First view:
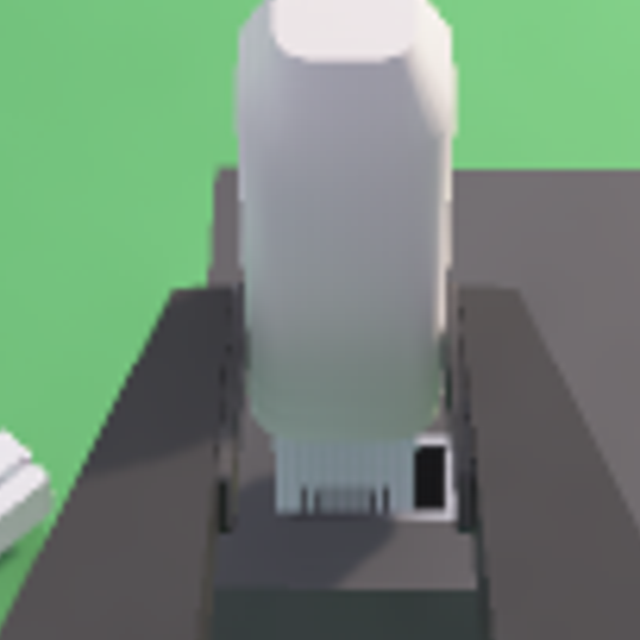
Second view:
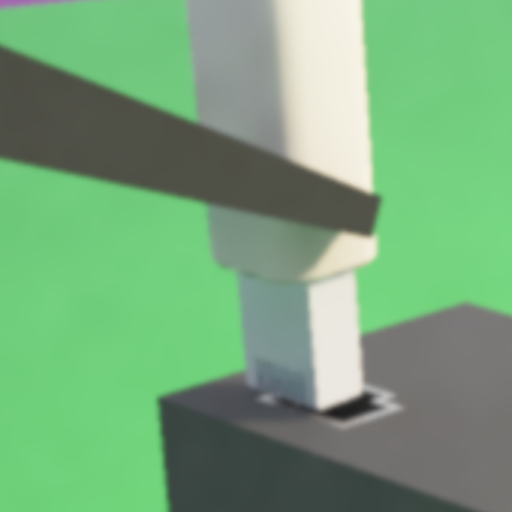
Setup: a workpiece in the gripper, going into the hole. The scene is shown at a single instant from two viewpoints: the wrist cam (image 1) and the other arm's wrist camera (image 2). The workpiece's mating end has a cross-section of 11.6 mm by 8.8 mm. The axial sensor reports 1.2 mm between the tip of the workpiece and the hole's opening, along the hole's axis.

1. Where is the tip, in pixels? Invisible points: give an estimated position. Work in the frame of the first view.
[345, 482]
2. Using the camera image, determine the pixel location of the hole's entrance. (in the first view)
[375, 478]
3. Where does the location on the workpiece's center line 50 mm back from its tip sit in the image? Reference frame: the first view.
[345, 65]
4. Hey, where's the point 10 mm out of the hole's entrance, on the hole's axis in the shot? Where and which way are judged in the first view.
[375, 404]
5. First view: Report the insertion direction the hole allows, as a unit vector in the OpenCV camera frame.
[0.01, 0.65, 0.76]
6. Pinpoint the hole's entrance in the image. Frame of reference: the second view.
[329, 403]
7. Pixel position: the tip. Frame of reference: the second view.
[304, 390]
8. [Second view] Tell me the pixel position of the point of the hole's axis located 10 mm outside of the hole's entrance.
[324, 316]
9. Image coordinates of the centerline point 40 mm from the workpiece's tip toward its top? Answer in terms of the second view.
[274, 25]
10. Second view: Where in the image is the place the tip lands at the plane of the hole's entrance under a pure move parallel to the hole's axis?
[305, 400]
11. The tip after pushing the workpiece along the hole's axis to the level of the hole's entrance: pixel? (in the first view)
[345, 490]
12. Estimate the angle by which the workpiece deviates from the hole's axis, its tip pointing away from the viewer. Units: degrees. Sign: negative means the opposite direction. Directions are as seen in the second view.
1
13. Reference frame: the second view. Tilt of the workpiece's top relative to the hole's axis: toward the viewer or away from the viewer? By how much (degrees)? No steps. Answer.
Toward, 1°
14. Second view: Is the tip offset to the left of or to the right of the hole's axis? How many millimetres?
Left, 2.7 mm
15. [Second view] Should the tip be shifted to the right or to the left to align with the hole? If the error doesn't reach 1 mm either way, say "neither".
Right
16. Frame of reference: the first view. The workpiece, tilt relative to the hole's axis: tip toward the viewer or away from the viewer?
Away
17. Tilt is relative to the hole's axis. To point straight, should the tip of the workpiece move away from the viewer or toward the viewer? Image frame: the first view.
toward
